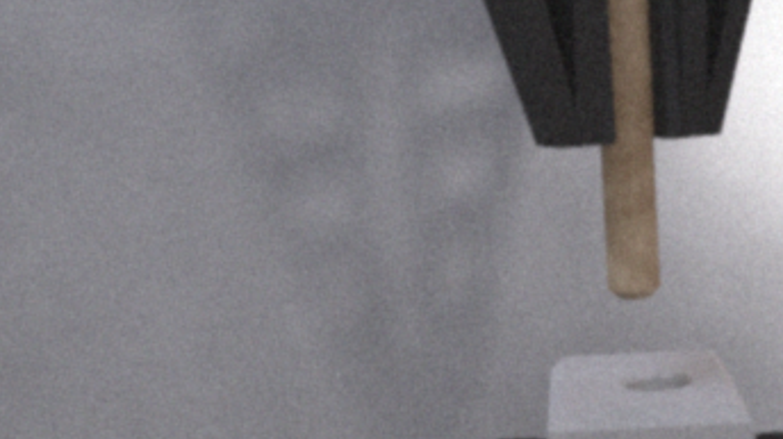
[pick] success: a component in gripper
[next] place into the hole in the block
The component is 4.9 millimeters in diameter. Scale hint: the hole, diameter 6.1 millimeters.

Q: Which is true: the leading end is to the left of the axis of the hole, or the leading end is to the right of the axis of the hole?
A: Left
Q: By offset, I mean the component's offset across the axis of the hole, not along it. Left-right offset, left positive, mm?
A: 2 mm
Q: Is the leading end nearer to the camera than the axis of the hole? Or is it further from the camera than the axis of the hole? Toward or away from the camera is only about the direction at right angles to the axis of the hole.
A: Nearer
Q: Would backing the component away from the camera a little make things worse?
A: No
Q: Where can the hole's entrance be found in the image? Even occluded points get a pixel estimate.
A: (655,381)
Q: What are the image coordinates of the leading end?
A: (634,296)
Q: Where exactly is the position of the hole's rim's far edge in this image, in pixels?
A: (655,373)
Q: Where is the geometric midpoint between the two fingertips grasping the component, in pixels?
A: (628,140)
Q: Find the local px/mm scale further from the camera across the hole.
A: 2.7
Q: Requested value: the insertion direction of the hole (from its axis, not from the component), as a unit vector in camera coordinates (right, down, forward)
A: [0.05, 1.00, 0.07]
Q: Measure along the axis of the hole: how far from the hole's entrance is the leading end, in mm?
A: 9 mm
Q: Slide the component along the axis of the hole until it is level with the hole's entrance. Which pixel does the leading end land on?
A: (639,390)
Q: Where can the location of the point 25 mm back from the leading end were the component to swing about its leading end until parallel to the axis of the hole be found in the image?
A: (620,18)
